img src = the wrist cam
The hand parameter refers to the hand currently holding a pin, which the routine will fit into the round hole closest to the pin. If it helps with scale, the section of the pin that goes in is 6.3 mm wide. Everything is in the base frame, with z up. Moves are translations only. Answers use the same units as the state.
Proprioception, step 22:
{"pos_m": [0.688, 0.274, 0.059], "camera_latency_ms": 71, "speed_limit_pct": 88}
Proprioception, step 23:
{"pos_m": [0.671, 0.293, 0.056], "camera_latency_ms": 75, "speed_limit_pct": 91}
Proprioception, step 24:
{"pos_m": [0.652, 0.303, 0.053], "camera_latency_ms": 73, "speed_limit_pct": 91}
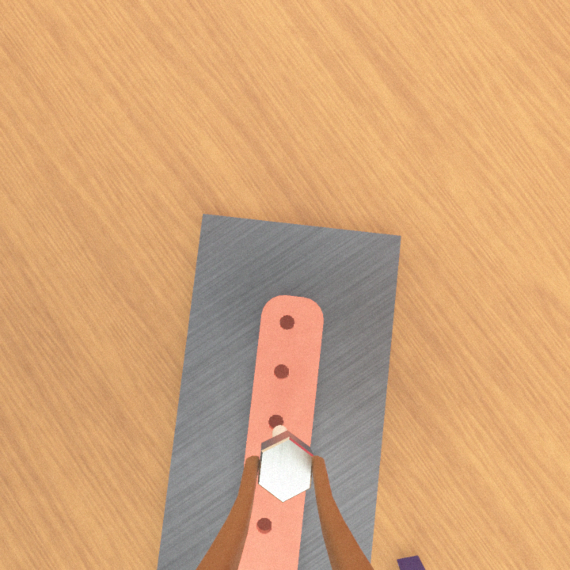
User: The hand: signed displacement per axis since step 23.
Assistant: [-0.019, 0.010, -0.003]

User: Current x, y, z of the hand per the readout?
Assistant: [0.652, 0.303, 0.053]

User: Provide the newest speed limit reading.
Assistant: 91%
